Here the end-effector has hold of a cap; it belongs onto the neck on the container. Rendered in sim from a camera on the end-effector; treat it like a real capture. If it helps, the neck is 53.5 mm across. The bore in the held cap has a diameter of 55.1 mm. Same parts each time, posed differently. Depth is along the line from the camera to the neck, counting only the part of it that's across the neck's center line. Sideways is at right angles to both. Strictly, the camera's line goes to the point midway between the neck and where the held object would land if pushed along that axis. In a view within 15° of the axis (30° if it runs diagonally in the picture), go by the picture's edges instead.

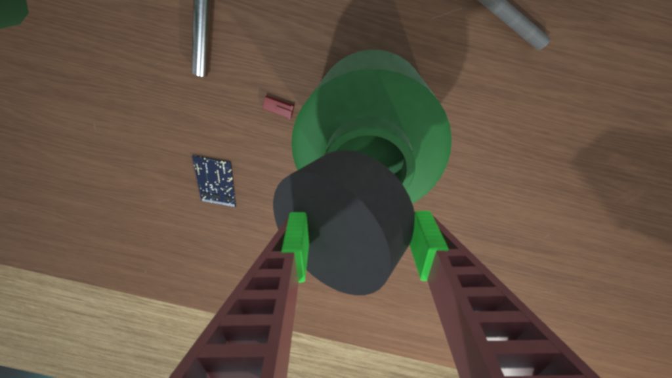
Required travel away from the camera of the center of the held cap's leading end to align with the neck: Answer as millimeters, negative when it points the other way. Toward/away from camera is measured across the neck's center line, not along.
-3

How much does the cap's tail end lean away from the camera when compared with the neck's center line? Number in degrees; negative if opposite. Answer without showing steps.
-3

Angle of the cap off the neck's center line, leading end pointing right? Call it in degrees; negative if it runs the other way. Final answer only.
28
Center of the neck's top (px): x=367, y=171

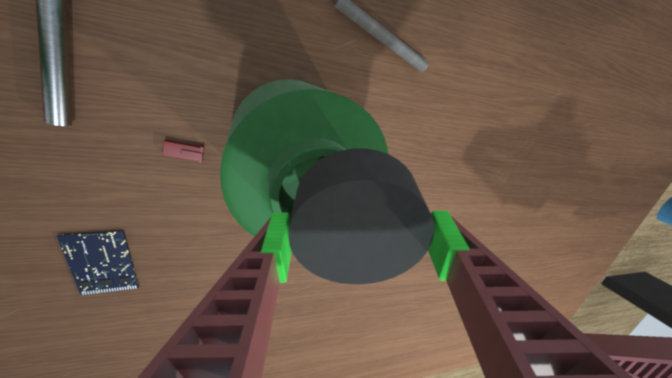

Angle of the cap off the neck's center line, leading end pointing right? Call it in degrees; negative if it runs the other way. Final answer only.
18
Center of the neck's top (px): x=321, y=196

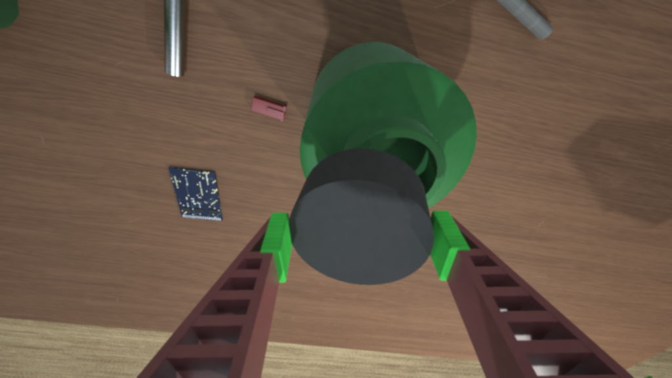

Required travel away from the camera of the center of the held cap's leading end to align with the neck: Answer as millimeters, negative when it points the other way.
-2

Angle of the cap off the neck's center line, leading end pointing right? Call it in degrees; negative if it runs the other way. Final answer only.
9
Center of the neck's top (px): x=393, y=177

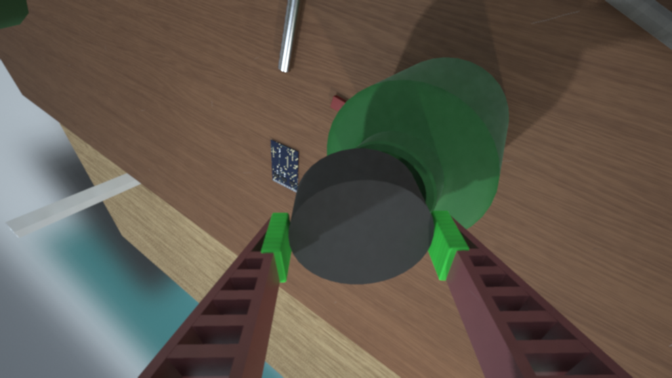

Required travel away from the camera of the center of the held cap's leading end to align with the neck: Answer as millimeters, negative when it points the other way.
-3

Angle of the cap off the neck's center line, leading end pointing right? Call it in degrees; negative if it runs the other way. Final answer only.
-28
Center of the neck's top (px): x=384, y=189
